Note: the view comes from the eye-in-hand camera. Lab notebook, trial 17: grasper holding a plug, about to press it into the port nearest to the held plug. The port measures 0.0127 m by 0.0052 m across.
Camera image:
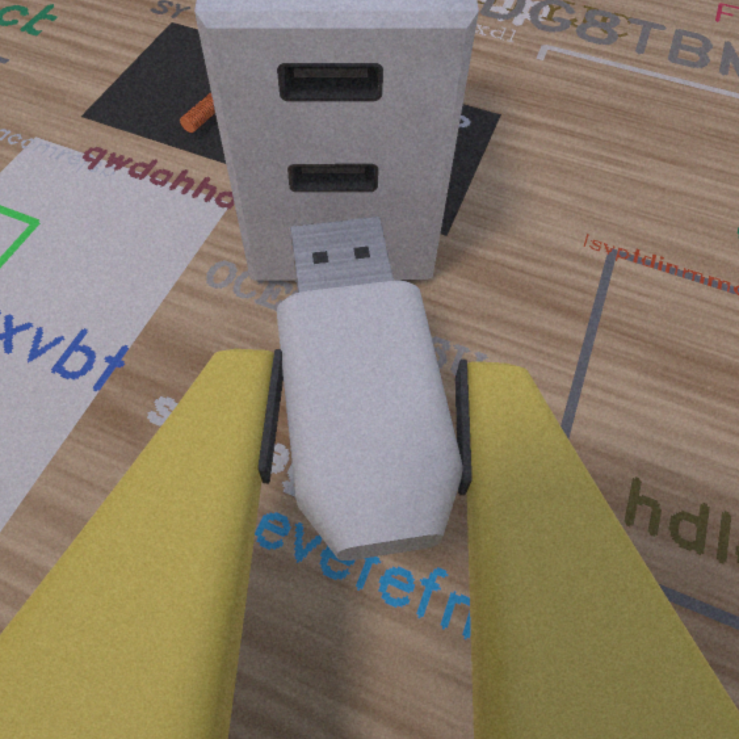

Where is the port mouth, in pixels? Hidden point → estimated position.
[333, 178]
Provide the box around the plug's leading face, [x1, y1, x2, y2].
[289, 215, 380, 246]
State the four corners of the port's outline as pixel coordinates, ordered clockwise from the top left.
[290, 166], [375, 165], [374, 189], [292, 190]
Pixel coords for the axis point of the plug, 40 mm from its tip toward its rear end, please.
[388, 537]
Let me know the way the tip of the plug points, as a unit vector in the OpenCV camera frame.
[-0.15, -0.83, 0.54]
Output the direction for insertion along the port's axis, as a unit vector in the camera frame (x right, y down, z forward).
[-0.01, -0.82, 0.57]
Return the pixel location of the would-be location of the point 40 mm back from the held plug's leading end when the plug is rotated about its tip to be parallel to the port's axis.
[334, 540]
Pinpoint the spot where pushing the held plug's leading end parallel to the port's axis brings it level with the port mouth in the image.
[335, 151]
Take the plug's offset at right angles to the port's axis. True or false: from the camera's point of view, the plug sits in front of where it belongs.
True
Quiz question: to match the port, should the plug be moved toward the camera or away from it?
Away from it
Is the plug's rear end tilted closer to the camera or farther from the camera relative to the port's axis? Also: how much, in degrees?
farther, 1°
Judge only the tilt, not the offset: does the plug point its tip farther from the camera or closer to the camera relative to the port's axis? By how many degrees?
closer, 1°
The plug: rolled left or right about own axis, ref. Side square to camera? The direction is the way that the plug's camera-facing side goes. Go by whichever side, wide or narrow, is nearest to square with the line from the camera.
right
